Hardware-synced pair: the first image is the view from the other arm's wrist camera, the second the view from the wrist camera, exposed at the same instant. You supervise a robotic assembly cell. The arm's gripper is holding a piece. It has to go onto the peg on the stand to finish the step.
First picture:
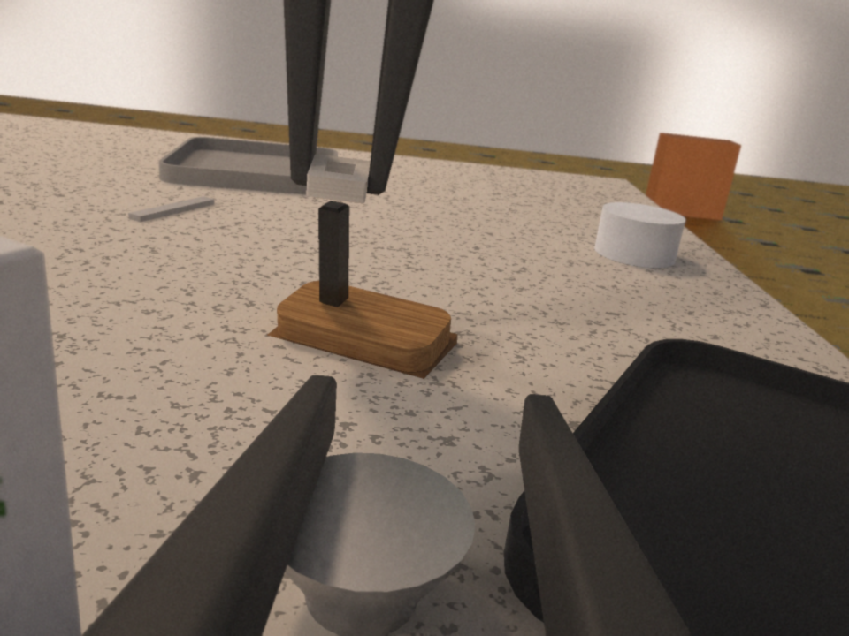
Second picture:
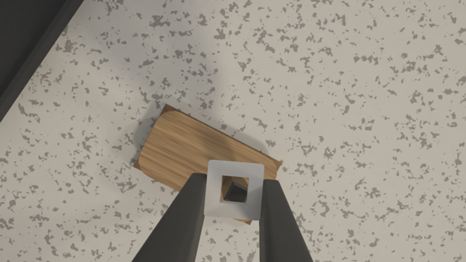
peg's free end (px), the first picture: [334, 204]
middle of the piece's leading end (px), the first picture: [338, 188]
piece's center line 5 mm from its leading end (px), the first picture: [339, 176]
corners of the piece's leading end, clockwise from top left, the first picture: [314, 174], [369, 181], [364, 204], [305, 196]
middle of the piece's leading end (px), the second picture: [234, 188]
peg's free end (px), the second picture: [237, 195]
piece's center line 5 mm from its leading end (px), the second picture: [234, 189]
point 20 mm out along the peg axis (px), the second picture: [241, 204]
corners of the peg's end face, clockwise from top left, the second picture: [234, 184], [248, 191], [241, 206], [226, 199]
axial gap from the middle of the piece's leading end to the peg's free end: 7.4 mm
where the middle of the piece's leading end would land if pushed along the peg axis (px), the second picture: [233, 185]
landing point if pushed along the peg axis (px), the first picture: [338, 208]

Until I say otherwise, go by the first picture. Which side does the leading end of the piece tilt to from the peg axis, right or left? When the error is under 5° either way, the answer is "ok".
ok

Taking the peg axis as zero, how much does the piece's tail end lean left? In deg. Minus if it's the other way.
-4

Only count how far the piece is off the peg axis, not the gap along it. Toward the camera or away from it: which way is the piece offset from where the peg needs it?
Toward

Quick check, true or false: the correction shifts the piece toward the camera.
False

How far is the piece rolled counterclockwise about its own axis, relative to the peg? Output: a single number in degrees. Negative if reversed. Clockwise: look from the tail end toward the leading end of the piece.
+22

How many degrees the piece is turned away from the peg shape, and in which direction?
22° counterclockwise

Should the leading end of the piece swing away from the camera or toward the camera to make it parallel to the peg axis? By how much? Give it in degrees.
toward, 4°

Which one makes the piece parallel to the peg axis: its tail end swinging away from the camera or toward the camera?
away

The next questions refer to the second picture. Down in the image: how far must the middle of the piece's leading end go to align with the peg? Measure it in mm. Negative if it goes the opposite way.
+3.8
